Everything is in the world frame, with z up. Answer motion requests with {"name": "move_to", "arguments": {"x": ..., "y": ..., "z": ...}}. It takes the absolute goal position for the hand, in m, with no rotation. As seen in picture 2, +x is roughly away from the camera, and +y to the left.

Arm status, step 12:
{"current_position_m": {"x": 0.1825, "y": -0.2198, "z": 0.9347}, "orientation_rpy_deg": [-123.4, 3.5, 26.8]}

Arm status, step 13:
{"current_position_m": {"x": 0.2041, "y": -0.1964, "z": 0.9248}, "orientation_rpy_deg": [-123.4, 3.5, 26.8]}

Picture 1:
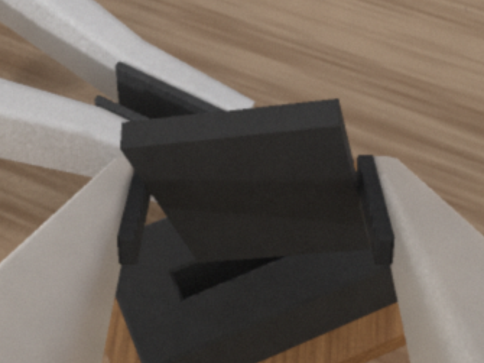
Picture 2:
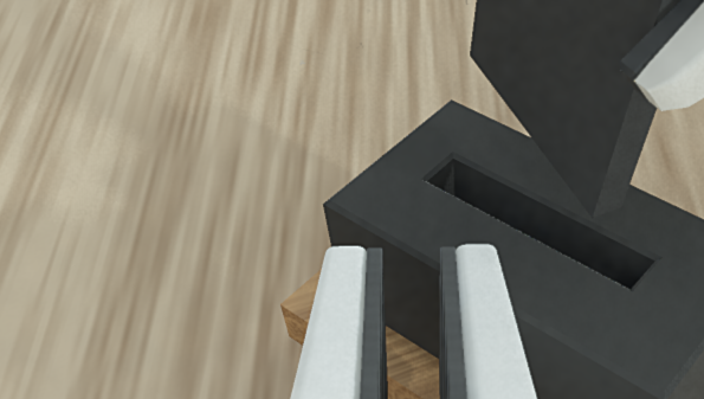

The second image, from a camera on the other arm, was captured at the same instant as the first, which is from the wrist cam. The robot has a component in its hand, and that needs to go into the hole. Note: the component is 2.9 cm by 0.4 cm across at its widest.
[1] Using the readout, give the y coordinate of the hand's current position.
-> -0.1964
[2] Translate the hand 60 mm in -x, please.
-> {"name": "move_to", "arguments": {"x": 0.1441, "y": -0.1964, "z": 0.9248}}
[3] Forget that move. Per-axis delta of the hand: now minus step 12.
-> {"x": 0.0216, "y": 0.0234, "z": -0.0099}
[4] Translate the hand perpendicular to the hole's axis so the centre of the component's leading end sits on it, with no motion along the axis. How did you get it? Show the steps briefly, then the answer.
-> Now at {"x": 0.2041, "y": -0.1964, "z": 0.9248}
Move by {"x": -0.0059, "y": 0.0008, "z": 0.0000}
x: 0.2041 - 0.0059 = 0.1982
y: -0.1964 + 0.0008 = -0.1956
z: 0.9248 + 0.0000 = 0.9248
Final answer: {"name": "move_to", "arguments": {"x": 0.1982, "y": -0.1956, "z": 0.9248}}
